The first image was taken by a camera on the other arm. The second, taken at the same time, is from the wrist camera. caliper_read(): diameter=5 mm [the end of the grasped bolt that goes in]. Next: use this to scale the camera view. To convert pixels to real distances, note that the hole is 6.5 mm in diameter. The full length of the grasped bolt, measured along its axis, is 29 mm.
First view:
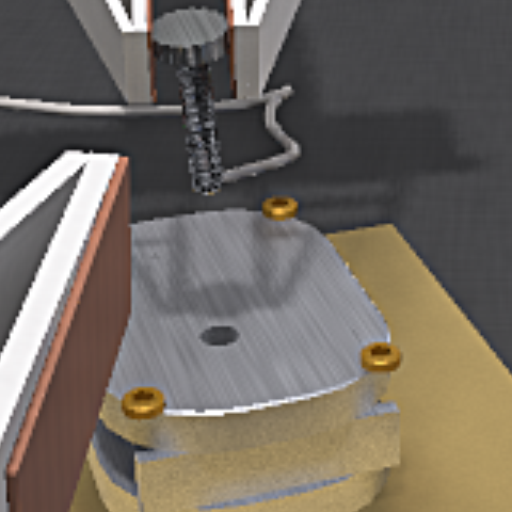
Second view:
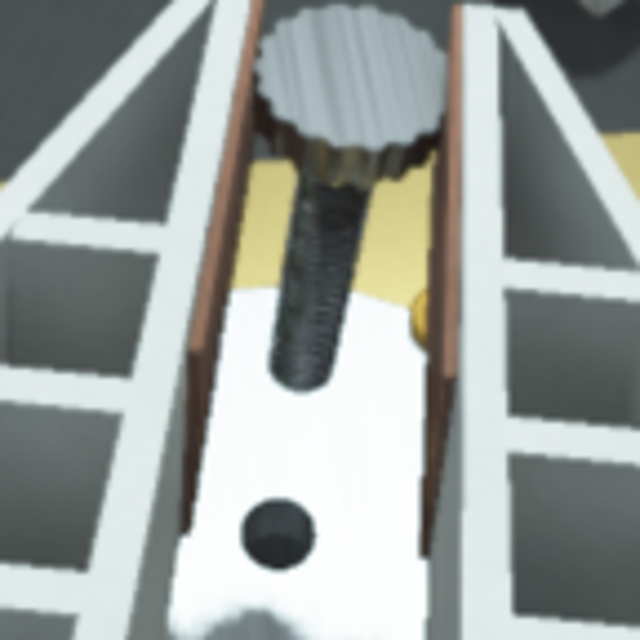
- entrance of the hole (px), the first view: [219, 335]
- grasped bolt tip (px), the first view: [208, 185]
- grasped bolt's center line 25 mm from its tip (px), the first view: [191, 48]
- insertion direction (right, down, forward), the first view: [0.00, 0.92, 0.40]
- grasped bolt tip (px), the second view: [300, 367]
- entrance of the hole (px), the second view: [278, 533]
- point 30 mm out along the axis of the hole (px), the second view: [291, 348]
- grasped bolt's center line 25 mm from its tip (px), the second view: [347, 116]
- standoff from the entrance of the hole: 2.74 cm
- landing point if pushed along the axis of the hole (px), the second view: [286, 534]
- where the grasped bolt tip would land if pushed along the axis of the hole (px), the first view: [215, 336]

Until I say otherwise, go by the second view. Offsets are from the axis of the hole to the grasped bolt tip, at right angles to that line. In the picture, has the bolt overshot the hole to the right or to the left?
It has overshot to the right.

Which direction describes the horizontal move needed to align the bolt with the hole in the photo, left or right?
Left

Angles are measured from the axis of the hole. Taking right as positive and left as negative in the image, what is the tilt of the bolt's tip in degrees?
-4°

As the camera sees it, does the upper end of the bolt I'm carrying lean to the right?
Yes

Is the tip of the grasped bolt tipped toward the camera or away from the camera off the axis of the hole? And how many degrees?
toward, 8°

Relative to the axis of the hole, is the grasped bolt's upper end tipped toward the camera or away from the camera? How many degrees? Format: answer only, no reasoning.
away, 8°
